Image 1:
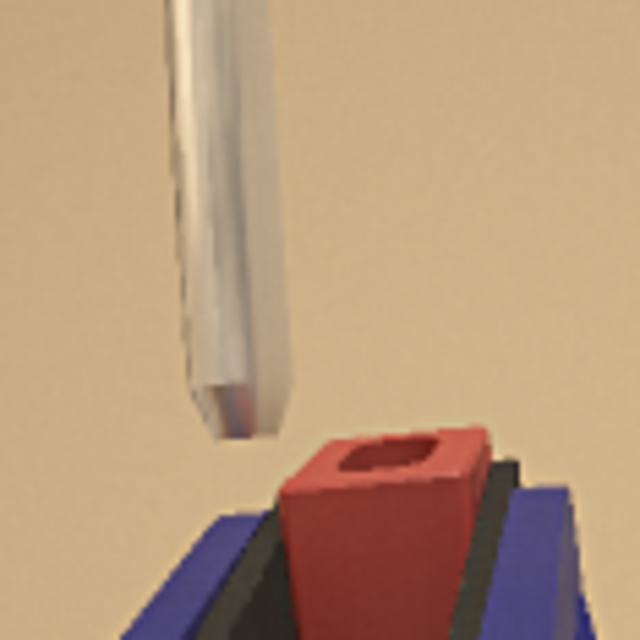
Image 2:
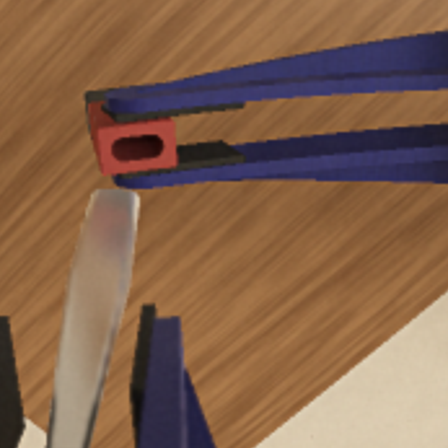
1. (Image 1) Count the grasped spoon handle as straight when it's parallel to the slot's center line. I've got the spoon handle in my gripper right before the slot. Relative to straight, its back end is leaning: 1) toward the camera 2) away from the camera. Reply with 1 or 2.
2

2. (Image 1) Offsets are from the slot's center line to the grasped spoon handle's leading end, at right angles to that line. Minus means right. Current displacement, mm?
10.2 mm

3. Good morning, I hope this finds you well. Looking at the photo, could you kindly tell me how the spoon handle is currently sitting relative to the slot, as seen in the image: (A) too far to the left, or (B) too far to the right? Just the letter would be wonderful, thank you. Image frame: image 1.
A

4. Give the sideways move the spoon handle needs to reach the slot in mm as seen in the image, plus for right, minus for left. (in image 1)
+10.2 mm

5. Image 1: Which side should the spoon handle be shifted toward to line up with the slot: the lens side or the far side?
the lens side

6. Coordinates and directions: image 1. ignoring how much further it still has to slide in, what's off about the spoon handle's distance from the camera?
it's too far

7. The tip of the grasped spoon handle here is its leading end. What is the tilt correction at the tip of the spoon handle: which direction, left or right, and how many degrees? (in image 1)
Right, 2°

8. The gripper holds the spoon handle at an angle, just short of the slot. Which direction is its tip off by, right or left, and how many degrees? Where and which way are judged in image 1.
Left, 2 degrees

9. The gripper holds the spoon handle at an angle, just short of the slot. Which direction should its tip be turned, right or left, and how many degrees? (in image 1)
Right, 2 degrees
